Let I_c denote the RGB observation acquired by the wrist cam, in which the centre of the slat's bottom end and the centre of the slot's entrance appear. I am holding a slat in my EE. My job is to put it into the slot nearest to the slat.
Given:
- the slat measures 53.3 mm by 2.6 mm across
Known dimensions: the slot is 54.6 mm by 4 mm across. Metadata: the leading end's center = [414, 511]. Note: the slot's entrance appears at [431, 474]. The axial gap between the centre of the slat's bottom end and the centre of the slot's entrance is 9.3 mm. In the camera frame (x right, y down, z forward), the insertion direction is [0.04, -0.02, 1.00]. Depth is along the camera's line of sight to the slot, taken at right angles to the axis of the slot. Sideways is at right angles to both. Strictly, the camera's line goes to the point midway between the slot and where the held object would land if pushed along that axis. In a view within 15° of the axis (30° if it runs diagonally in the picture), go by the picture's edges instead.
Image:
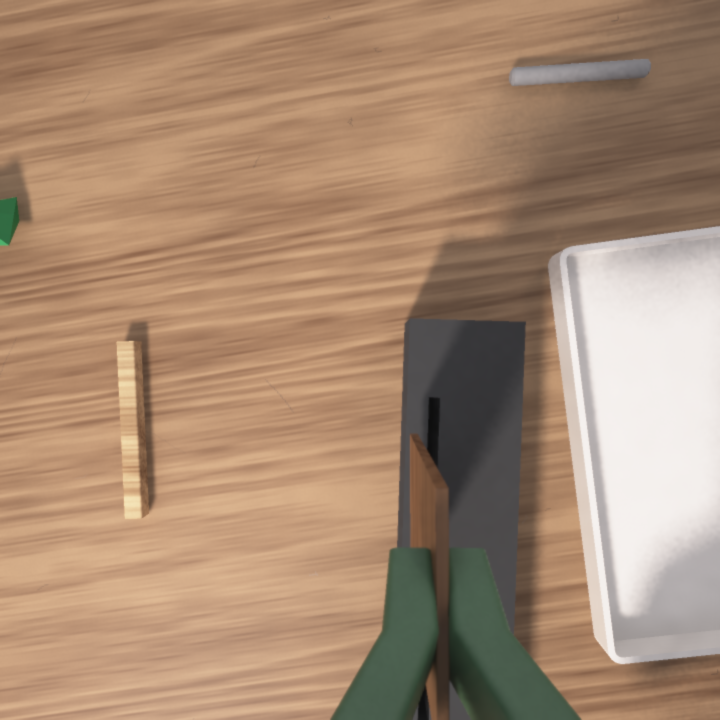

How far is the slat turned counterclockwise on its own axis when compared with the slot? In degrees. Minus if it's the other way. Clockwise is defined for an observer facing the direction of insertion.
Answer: 2
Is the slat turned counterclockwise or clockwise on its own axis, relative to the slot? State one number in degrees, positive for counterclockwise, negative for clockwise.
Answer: 2
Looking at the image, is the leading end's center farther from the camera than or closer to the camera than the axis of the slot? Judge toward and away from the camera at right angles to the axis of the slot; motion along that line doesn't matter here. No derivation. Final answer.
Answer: farther
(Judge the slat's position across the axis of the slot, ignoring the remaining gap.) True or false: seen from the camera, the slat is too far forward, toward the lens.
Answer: False
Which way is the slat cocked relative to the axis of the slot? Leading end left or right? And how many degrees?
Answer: 0 degrees
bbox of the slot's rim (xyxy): [423, 397, 440, 550]
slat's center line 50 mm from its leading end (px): [430, 573]
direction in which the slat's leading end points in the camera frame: [0.04, -0.02, 1.00]
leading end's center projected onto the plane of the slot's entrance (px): [411, 503]
